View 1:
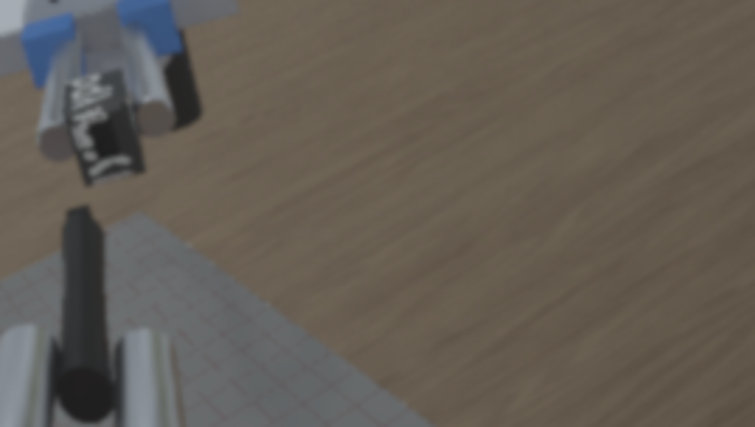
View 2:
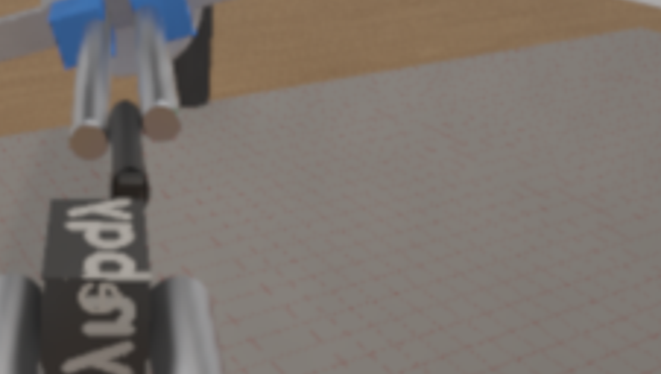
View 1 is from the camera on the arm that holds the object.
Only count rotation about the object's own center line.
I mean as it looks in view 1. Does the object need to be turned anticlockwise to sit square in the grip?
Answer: No
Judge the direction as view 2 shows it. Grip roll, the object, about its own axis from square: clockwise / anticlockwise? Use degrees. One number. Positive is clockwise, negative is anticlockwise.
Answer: 17.7
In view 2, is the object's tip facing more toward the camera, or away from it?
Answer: Toward
